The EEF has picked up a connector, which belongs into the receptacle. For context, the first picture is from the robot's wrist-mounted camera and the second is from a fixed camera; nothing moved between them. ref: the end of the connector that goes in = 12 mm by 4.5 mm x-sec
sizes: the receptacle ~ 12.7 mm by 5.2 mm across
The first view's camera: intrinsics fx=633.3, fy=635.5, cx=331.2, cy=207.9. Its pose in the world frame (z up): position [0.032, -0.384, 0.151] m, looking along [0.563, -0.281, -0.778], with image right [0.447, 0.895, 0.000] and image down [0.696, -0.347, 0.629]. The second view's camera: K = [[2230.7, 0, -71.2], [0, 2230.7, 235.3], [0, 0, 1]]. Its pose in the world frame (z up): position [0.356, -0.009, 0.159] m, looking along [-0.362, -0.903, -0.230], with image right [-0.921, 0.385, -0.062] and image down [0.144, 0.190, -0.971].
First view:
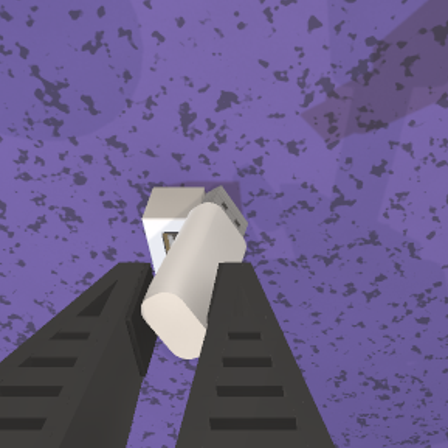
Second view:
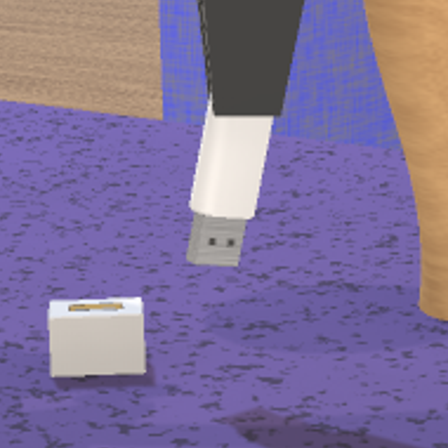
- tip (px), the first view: (227, 208)
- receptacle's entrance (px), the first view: (175, 249)
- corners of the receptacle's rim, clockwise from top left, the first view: (162, 233), (180, 233), (187, 265), (169, 265)
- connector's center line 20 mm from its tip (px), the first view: (210, 248)
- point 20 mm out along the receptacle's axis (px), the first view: (160, 300)
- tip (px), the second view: (211, 263)
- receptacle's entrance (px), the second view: (95, 307)
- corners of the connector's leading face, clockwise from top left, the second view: (185, 259), (227, 262), (238, 267), (195, 264)
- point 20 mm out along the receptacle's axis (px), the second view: (91, 227)
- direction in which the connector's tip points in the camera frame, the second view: [-0.16, 0.97, 0.20]
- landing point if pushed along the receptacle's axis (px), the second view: (213, 325)
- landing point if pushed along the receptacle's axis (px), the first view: (234, 172)

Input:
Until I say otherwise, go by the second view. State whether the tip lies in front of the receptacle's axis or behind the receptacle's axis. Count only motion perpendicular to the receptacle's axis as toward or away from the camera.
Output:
in front

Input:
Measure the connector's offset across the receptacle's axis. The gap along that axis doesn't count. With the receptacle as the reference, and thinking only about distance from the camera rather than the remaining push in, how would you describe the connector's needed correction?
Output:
Further from the camera

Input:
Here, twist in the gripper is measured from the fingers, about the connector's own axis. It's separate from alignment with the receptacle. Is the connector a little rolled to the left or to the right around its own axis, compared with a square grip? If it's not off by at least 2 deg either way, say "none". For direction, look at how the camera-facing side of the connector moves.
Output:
right

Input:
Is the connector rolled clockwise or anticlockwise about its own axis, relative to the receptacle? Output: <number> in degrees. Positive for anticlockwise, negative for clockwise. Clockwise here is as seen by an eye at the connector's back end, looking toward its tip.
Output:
31

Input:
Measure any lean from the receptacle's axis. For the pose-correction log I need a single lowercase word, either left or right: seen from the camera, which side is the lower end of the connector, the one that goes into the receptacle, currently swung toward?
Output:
left

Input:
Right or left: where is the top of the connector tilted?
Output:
right

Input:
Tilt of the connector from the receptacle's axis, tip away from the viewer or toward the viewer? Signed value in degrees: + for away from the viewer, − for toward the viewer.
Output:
-3

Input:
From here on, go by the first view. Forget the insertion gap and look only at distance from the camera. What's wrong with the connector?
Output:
Too close to the camera.
